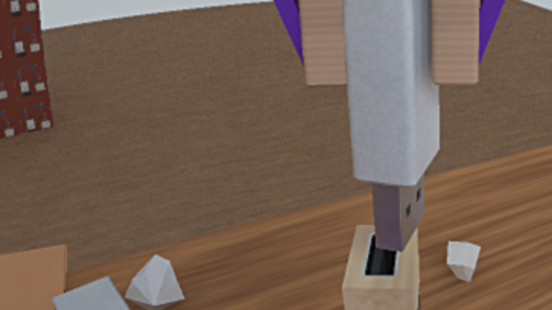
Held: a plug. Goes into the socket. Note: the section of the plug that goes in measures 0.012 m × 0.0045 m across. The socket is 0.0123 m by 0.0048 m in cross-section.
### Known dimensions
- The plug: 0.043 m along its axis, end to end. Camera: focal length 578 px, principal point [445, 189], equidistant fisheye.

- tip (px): [401, 230]
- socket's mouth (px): [382, 254]
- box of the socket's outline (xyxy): [364, 234, 399, 276]
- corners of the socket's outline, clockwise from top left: [372, 234], [399, 234], [393, 276], [364, 275]
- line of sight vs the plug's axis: 57.4°
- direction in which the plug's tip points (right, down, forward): [0.00, 0.88, 0.48]
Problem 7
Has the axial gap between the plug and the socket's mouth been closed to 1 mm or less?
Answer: no
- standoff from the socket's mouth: 5.6 mm
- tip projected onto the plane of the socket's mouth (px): [402, 258]
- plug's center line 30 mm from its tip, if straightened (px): [394, 50]
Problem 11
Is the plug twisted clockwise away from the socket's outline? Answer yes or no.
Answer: Yes
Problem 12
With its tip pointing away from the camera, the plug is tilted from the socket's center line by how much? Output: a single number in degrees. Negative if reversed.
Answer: 0.0
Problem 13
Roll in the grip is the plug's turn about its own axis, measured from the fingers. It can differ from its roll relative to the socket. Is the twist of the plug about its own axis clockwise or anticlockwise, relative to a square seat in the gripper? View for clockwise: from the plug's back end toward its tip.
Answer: clockwise
